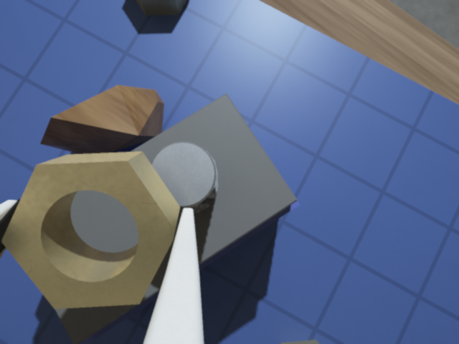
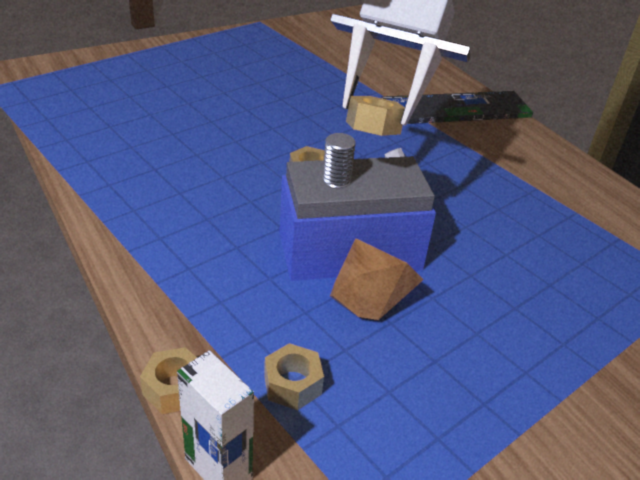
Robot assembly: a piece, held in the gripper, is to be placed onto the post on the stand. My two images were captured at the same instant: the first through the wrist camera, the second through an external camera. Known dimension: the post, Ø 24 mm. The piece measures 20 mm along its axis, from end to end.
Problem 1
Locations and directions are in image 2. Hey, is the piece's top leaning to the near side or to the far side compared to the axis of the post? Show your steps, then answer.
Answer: If it were straight, the piece would be seen about 60° from end-on
It's seen about 78° from end-on
Its top leans 78 - 60 = 18° to the far side, so its lower end points to the near side
Answer: far side

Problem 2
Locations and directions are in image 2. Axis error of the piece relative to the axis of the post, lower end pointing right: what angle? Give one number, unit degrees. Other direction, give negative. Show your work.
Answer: Lower end at (373, 128)
20 mm back along its center line: (378, 102)
If it were straight, that would be at (376, 105)
The difference has a component of 1.7 px right
At about 1.31 px/mm, that's 1.7 / 1.31 = 1.3 mm
Its top leans asin(1.3 / 20) = 4° that way, so its lower end points left
Answer: -4

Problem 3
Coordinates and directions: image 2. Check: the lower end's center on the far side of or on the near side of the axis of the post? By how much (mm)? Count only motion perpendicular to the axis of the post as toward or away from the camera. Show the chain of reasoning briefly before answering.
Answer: Lower end at (373, 128), post at (340, 140)
Gap along the axis ≈ 9.3 mm
Pushed straight on, it lands at (371, 138)
Its miss has a component of 5.3 px to the far side
Scale that way ≈ 0.67 px/mm
Offset = 5.3 / 0.67 = 7.9 mm
Answer: far side, 7.9 mm

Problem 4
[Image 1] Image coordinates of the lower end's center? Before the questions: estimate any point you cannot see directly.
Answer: (111, 214)

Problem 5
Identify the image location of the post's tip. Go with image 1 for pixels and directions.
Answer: (182, 174)

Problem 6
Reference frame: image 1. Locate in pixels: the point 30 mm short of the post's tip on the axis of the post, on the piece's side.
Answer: (170, 157)

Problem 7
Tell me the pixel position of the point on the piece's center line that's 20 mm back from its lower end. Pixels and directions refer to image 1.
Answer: (90, 236)

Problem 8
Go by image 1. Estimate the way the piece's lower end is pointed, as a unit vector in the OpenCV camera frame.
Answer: [-0.04, -0.17, 0.98]

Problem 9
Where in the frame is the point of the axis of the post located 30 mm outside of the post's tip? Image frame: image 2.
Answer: (344, 105)

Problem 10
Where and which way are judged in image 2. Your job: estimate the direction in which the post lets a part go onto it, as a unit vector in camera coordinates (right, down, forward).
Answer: [-0.07, 0.77, 0.64]

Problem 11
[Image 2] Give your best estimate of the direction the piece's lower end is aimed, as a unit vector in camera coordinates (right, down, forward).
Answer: [-0.16, 0.91, 0.37]

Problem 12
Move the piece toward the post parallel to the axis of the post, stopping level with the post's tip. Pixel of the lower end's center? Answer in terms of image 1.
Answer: (119, 215)

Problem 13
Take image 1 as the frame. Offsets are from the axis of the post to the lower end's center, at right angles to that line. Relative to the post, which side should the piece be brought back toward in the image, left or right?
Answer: Right
